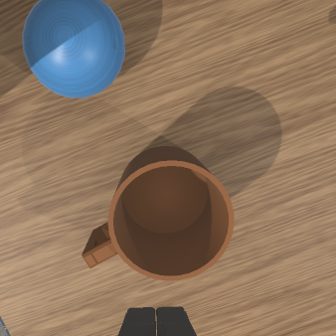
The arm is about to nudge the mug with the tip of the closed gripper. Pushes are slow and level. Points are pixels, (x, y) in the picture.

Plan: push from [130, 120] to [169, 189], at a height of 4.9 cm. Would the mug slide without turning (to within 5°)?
No.
